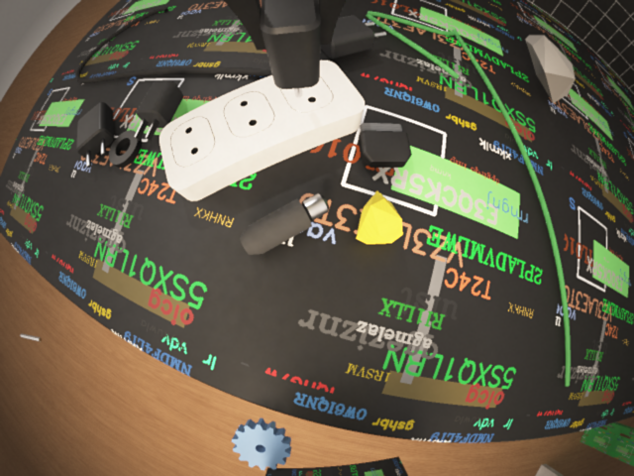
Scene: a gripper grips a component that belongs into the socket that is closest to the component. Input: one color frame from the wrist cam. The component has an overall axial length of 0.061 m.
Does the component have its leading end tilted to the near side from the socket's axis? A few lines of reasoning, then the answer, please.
Leading end at x=298, y=82
50 mm back along its center line: x=291, y=20
If it were straight, that would be at x=291, y=11
The difference has a component of 7.6 px to the near side
At about 1.01 px/mm, that's 7.6 / 1.01 = 7.5 mm
Its rear end leans asin(7.5 / 50) = 9° that way, so its leading end points to the far side
Answer: No

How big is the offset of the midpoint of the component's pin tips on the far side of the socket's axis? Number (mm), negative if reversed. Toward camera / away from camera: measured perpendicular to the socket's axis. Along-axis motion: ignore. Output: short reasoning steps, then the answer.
Leading end at x=298, y=82, socket at x=306, y=90
Gap along the axis ≈ 19.4 mm
Pushed straight in, it lands at x=300, y=103
Its miss has a component of 11.9 px to the near side
Scale that way ≈ 1.08 px/mm
Offset = 11.9 / 1.08 = 11.0 mm
Answer: -11.0

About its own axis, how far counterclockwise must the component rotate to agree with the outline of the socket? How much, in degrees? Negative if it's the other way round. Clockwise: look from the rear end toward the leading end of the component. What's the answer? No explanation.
21

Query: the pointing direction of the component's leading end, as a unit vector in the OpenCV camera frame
[0.01, 0.01, 1.00]

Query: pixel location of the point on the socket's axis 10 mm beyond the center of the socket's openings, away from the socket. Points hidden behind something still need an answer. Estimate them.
x=305, y=80

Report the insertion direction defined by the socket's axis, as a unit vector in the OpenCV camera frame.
[0.02, 0.16, 0.99]

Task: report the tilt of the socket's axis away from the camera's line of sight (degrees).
44°

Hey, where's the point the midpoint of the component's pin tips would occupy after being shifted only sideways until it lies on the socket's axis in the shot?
x=304, y=70

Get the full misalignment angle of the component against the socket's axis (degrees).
9°
